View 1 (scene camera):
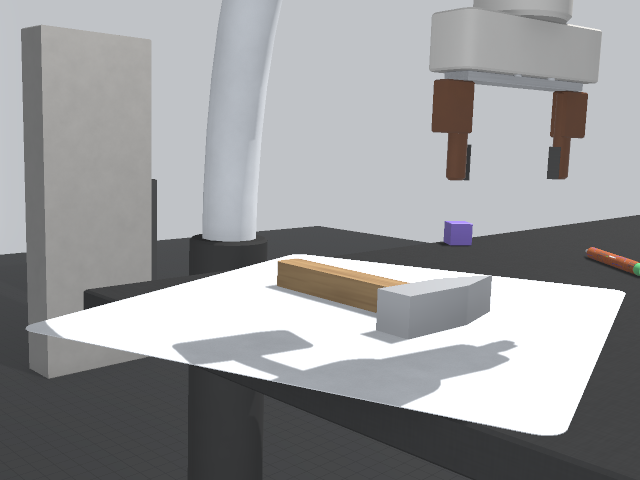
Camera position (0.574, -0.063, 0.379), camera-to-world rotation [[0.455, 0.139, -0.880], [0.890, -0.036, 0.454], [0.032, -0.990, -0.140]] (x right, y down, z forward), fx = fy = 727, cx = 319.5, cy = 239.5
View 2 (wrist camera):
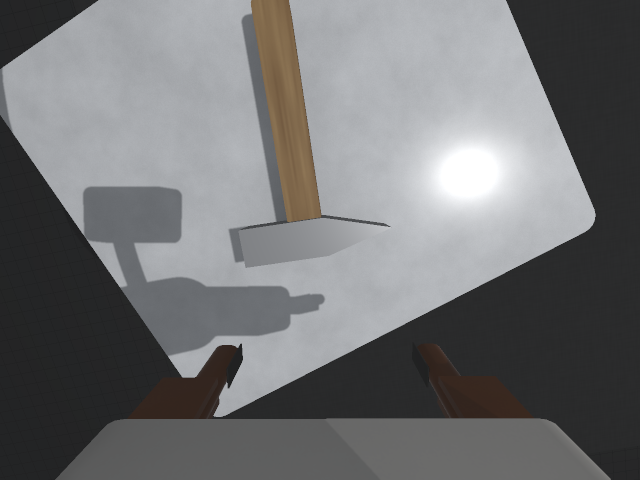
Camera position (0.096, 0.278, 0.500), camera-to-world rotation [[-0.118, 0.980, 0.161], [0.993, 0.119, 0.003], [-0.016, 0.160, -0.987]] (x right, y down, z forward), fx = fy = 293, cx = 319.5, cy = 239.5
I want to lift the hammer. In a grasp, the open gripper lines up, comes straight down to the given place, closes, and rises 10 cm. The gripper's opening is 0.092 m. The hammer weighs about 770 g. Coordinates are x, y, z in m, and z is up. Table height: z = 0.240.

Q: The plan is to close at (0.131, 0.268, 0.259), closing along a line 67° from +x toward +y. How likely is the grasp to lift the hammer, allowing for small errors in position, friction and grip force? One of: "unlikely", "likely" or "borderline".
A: borderline
